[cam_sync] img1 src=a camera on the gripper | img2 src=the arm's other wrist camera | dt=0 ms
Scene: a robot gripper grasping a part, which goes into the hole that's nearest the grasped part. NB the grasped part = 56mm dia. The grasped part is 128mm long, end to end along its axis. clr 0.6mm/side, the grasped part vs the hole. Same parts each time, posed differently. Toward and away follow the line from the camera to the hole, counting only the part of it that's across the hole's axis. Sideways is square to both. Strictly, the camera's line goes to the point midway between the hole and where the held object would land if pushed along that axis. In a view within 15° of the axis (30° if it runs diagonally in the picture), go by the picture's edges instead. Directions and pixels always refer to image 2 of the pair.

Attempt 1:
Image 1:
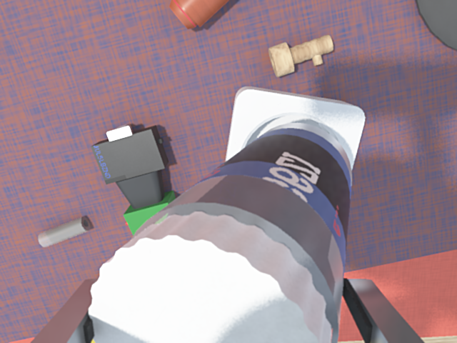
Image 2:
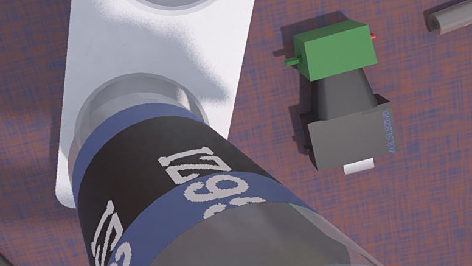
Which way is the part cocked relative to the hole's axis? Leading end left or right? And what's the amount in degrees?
Left, 18.7 degrees

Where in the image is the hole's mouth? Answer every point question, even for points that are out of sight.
[142, 139]

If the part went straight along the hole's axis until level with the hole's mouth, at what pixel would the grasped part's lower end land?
[142, 140]

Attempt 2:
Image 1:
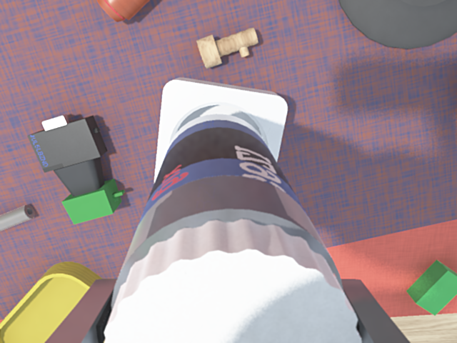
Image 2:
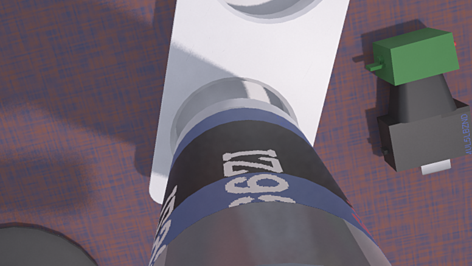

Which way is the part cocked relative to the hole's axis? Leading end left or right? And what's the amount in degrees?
Right, 1.9 degrees

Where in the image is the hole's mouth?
[234, 140]

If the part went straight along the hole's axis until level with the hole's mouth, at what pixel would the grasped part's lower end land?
[234, 140]

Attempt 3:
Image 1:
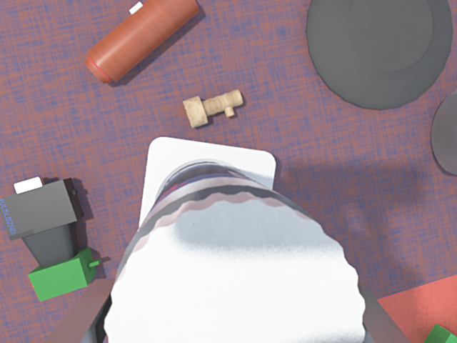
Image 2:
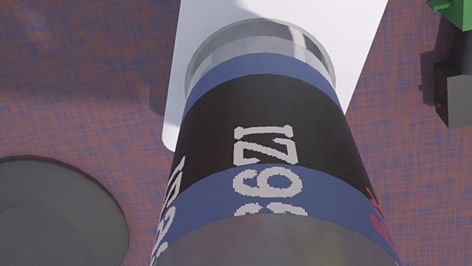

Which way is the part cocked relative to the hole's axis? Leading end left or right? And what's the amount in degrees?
Right, 0.1 degrees

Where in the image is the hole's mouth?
[258, 89]

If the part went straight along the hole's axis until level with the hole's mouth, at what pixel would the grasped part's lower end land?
[258, 90]

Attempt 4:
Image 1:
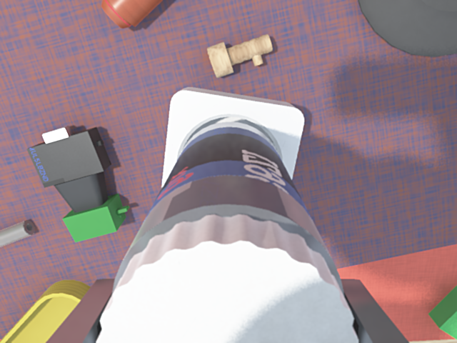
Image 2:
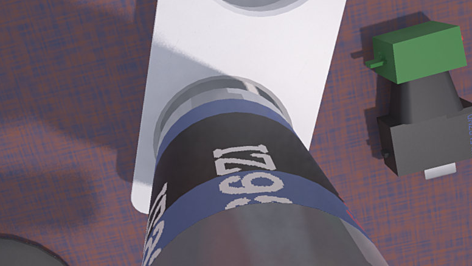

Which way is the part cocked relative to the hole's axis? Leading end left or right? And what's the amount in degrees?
0.0 degrees

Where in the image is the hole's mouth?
[223, 144]

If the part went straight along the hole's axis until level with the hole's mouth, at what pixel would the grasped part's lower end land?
[223, 144]

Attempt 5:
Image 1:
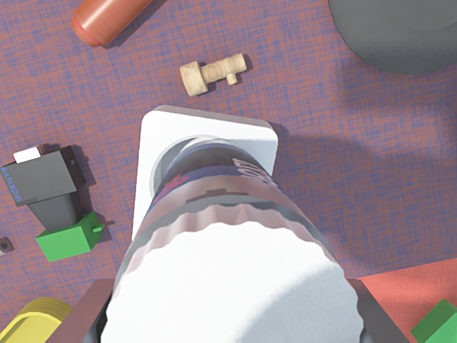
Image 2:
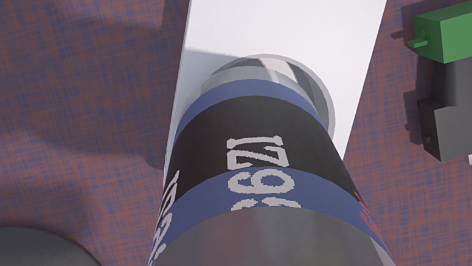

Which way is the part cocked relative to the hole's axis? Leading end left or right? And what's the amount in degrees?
Right, 6.4 degrees

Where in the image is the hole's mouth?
[261, 126]

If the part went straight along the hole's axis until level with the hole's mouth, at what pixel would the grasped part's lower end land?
[245, 127]
